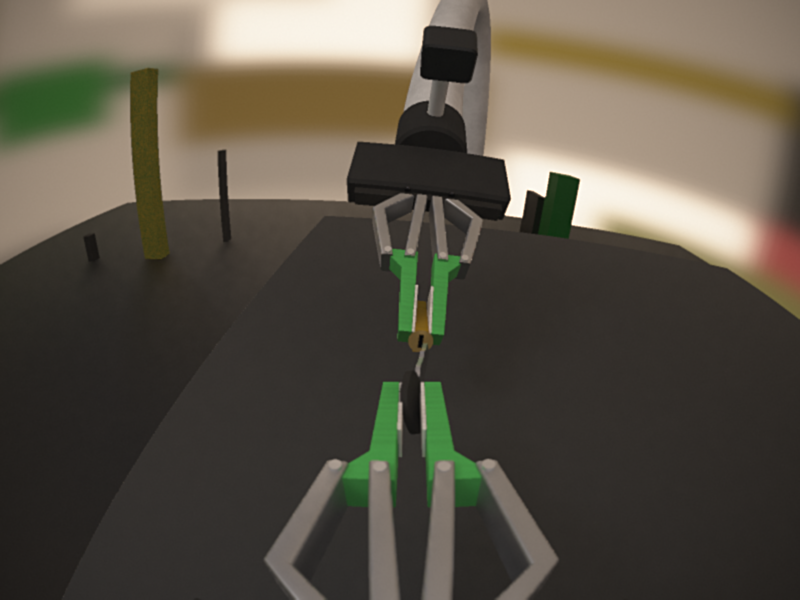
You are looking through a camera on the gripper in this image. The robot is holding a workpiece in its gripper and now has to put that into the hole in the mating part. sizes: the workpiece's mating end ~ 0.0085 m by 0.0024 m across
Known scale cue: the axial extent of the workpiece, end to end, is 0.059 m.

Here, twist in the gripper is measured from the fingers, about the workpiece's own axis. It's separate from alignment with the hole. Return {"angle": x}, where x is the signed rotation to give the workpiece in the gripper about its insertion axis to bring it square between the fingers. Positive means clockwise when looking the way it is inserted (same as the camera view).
{"angle": 15.2}
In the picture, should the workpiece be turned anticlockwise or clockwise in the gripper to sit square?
clockwise
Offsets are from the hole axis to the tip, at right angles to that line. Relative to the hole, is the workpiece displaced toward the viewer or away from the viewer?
Toward the viewer
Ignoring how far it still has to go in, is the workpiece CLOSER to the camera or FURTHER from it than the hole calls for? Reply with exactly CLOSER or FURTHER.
CLOSER
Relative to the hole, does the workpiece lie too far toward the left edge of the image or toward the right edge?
It lies too far toward the right edge.
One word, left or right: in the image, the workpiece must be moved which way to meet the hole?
left
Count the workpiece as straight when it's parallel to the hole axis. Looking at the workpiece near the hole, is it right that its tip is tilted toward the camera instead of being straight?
Yes
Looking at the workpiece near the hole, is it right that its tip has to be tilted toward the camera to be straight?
No
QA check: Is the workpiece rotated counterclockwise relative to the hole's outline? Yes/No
Yes
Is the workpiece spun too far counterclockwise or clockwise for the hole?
Counterclockwise
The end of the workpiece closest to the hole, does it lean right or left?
It leans right.
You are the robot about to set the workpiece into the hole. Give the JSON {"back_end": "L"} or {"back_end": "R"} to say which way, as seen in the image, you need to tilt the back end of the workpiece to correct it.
{"back_end": "R"}
